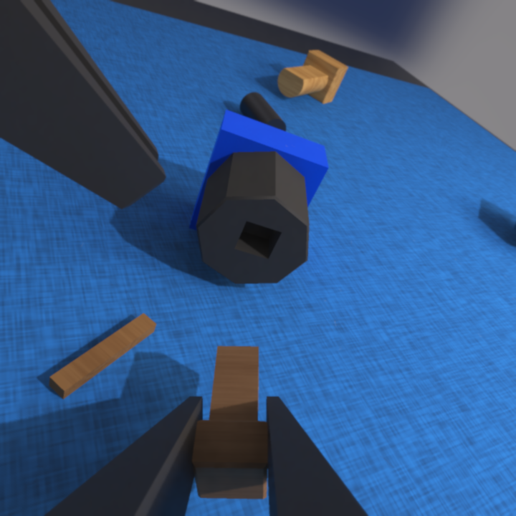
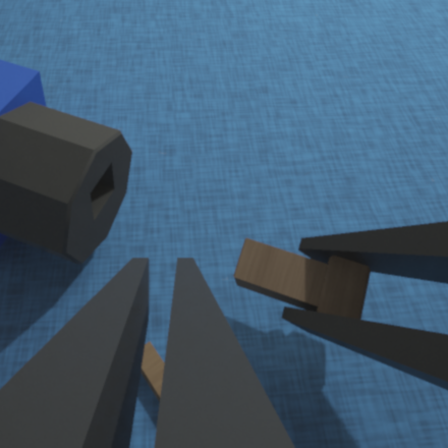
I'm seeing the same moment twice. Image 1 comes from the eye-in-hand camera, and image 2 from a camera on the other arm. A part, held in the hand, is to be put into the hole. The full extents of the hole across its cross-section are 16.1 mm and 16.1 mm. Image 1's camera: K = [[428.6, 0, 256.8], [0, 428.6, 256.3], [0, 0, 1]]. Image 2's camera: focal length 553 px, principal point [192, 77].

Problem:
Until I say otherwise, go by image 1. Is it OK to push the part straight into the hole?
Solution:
Not yet. Tilt the part's back end 2° away from the viewer, pivoting on its leading end. Twist it 20° clockwise, as seen from its back end. Move the part 4.3 mm to the right and 10.1 mm toward the viewer. Then slide it straight in.
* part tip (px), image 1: [238, 358]
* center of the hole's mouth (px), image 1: [257, 240]
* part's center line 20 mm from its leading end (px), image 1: [235, 409]
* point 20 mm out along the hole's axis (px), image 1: [256, 271]
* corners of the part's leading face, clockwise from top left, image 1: [219, 345], [257, 346], [257, 370], [221, 370]
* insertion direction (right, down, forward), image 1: [0.03, -0.64, 0.77]
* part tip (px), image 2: [240, 261]
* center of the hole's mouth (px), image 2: [103, 191]
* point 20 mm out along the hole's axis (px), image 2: [151, 208]
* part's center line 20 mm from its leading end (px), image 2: [295, 280]
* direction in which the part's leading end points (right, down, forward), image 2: [-0.93, -0.23, 0.29]
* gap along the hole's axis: 55.5 mm
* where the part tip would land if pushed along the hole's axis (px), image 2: [103, 211]
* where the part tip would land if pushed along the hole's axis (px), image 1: [246, 257]

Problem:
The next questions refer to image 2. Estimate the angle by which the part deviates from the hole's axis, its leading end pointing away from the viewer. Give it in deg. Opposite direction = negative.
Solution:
2

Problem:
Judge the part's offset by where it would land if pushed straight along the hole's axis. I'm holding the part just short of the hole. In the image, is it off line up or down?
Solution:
down

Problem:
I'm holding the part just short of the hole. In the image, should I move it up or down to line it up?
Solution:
up
